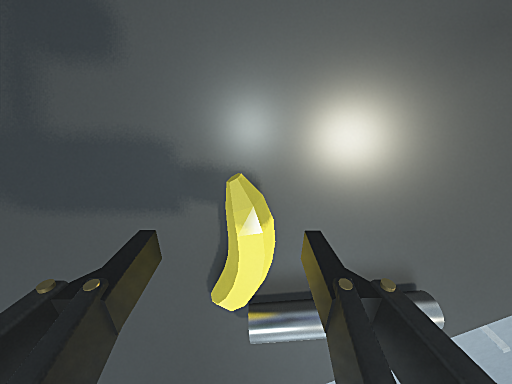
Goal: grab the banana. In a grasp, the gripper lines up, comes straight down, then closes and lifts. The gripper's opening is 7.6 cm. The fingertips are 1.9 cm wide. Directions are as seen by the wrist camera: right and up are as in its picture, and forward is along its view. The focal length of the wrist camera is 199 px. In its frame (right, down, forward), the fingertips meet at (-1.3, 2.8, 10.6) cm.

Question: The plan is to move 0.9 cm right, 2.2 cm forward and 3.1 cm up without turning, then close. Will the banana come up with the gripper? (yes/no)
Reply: no
